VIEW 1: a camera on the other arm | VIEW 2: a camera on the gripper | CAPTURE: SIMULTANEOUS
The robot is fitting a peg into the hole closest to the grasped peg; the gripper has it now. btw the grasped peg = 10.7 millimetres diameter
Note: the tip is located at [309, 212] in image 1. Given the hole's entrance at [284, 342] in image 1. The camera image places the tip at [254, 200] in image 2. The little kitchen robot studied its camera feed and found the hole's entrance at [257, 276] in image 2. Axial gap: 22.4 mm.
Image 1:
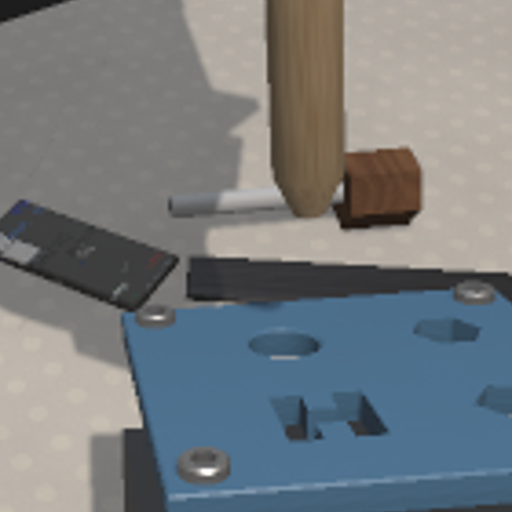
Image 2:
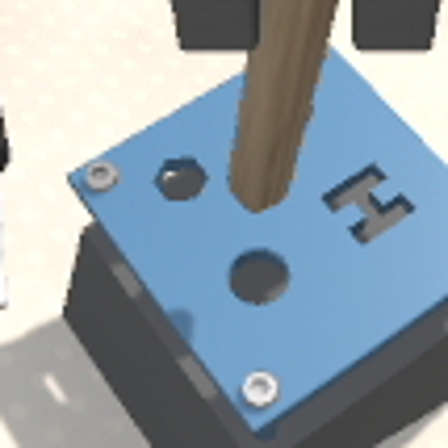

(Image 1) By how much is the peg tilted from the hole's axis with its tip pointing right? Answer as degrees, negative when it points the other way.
3

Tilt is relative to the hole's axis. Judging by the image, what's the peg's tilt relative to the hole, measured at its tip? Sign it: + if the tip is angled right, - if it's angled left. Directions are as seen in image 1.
3°

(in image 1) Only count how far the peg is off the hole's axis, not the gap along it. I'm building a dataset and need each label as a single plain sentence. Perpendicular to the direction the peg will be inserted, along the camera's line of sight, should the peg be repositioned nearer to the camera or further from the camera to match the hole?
It should be repositioned further from the camera.

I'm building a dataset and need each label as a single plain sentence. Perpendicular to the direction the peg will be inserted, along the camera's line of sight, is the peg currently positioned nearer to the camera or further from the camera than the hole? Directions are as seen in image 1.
It is positioned nearer to the camera.

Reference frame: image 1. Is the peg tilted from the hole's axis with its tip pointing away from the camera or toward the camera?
Away

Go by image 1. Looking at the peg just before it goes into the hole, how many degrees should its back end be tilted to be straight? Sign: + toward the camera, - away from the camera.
-8°

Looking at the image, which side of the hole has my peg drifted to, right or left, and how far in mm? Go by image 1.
Right, 3.4 mm

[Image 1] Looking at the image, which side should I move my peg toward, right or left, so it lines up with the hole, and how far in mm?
Left, 3.4 mm
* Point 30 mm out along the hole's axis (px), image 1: [287, 160]
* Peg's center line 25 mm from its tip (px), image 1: [305, 49]
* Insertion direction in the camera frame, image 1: [0.05, 0.92, 0.39]
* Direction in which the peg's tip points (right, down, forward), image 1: [0.12, 0.85, 0.51]
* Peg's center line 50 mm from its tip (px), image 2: [294, 13]
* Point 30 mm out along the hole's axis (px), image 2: [250, 197]
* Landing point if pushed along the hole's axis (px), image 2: [259, 258]
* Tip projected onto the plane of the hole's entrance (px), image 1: [305, 346]

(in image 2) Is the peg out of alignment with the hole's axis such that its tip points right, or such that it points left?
Left

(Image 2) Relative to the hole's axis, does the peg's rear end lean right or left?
Right
